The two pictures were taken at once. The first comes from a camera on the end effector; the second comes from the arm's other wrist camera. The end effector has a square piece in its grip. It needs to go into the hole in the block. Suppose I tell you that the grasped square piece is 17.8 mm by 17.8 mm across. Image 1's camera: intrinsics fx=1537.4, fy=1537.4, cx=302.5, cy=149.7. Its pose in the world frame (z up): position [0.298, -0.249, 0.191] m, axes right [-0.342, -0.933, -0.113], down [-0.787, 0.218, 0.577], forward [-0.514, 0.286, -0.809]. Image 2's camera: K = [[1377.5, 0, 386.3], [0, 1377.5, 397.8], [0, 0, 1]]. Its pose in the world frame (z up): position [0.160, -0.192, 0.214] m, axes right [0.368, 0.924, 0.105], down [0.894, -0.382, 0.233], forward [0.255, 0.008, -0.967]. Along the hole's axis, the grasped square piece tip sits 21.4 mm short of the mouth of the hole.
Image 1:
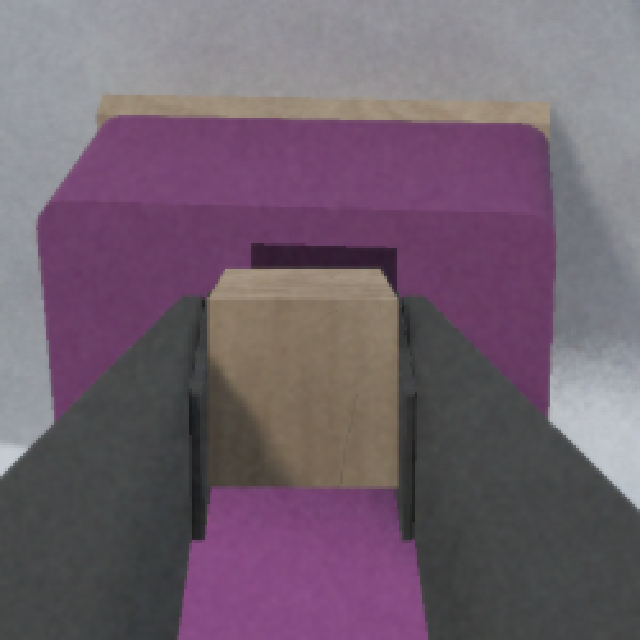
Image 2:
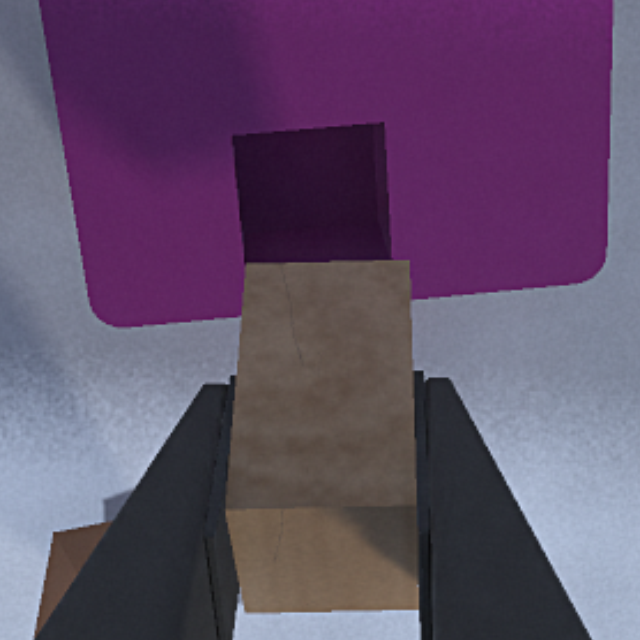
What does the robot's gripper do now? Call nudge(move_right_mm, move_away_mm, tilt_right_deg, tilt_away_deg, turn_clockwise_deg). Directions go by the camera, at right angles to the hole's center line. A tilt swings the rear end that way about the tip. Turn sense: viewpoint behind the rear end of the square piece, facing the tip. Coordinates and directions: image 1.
nudge(1.5, 6.3, -2, 22, 0)
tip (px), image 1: (302, 345)
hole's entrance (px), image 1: (324, 311)
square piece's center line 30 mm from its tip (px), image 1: (302, 388)
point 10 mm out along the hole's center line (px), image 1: (315, 348)
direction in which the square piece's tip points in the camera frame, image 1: [0.00, -0.01, 1.00]
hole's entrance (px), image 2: (313, 201)
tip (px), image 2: (332, 319)
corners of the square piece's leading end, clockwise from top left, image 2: (245, 264), (409, 259), (412, 370), (261, 374)
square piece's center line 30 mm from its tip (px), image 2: (327, 535)
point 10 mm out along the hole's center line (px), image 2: (320, 230)
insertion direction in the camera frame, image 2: [-0.12, -0.46, 0.88]
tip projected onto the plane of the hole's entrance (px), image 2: (317, 249)
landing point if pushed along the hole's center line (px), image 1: (323, 266)
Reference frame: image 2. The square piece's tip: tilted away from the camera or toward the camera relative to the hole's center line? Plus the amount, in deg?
toward, 20°
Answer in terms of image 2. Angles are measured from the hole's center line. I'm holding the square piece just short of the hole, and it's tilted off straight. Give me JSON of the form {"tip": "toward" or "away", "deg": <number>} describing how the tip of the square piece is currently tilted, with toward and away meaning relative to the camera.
{"tip": "toward", "deg": 20}
